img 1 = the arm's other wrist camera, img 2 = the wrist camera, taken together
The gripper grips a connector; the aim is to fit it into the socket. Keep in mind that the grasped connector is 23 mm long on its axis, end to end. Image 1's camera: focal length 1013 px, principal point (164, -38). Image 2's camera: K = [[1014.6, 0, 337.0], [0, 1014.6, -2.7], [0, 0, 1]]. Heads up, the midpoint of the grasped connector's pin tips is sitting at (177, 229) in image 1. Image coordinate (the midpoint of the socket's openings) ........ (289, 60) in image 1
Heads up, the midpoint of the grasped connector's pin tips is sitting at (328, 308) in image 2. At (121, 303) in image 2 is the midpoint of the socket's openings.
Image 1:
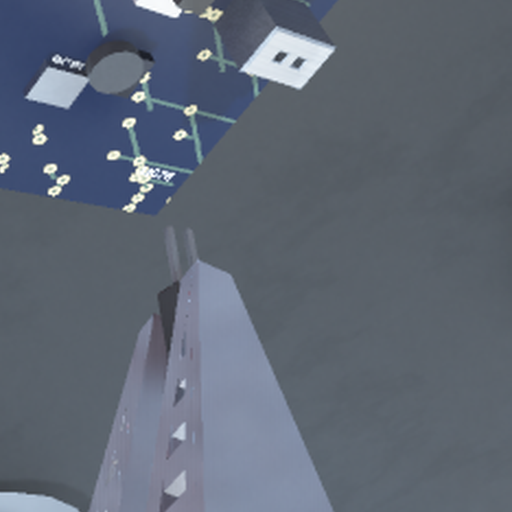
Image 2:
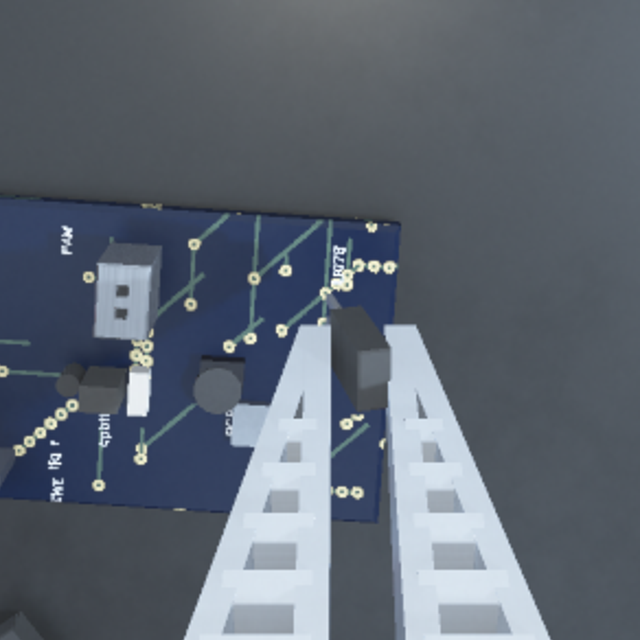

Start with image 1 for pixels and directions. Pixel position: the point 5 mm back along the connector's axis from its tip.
(184, 262)
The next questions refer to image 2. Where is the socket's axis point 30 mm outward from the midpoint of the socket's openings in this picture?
(68, 399)
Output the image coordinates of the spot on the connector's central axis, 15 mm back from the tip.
(357, 353)
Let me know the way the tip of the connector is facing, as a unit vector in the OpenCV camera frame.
[-0.27, -0.11, 0.96]
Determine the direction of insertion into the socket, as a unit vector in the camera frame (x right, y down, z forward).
[0.00, -0.09, 1.00]
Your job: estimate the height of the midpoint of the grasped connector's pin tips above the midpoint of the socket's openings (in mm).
2 mm
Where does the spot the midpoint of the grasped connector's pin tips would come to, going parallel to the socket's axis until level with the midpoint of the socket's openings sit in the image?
(328, 302)
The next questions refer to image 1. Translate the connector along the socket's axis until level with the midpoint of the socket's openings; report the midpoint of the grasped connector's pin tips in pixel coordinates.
(172, 216)
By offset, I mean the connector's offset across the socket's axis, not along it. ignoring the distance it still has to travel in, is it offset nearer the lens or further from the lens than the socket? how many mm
further from the lens, 19 mm
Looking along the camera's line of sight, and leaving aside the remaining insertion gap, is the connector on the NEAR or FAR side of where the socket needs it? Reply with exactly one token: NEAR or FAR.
FAR
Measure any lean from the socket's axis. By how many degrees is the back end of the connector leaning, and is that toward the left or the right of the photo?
13°, toward the left.
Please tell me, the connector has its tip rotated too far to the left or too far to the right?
Too far to the right.
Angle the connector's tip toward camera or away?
away
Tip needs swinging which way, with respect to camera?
Away from the camera.
